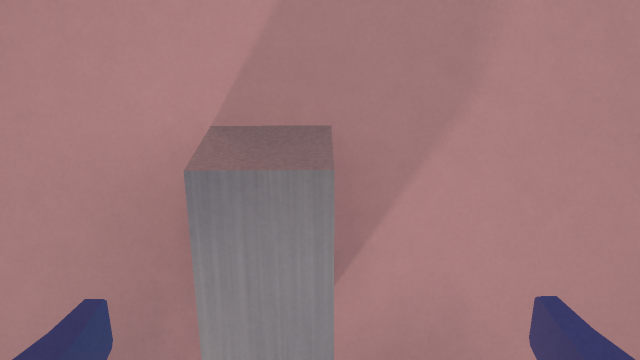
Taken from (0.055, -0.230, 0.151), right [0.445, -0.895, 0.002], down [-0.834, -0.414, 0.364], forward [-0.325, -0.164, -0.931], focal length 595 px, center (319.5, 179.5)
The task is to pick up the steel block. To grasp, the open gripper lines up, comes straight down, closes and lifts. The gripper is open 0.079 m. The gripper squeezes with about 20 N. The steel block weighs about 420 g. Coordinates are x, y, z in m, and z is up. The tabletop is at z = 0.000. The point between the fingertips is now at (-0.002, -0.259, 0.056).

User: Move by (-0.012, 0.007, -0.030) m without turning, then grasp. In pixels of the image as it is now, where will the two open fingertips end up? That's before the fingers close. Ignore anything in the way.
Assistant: (108, 275) and (437, 273)

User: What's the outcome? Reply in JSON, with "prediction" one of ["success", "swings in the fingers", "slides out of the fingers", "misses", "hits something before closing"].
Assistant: {"prediction": "success"}

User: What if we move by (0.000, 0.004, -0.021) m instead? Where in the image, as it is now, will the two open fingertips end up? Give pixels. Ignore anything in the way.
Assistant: (123, 258) and (485, 256)

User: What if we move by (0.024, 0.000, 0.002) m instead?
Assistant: (156, 219) and (617, 216)
